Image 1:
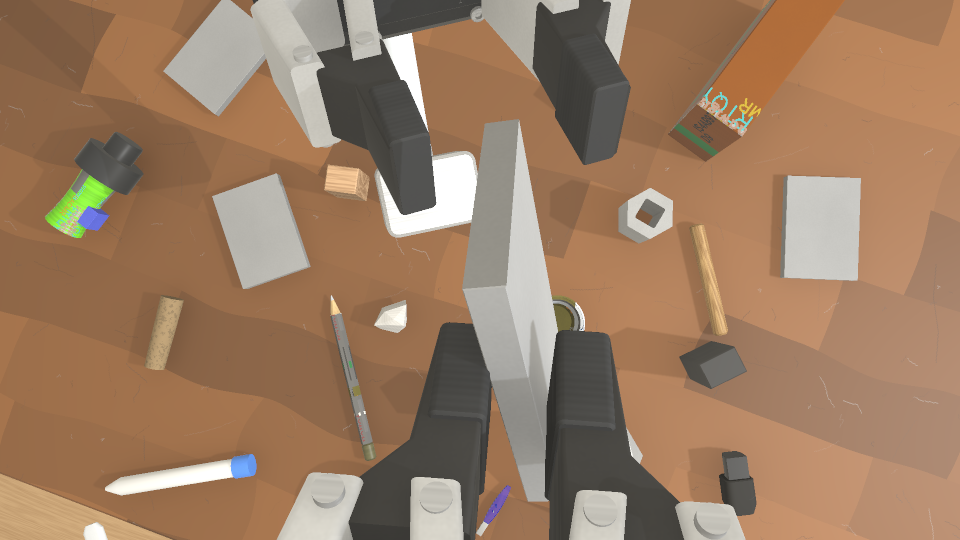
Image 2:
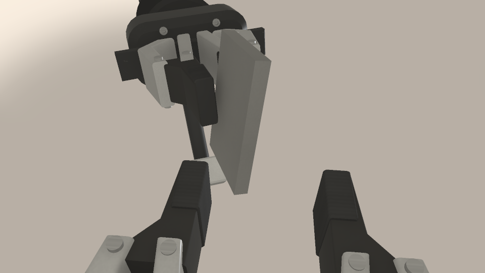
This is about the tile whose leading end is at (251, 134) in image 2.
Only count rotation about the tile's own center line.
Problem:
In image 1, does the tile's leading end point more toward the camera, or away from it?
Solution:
Away
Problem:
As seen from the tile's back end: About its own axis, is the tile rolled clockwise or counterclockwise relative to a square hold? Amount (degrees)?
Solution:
Counterclockwise, 12 deg
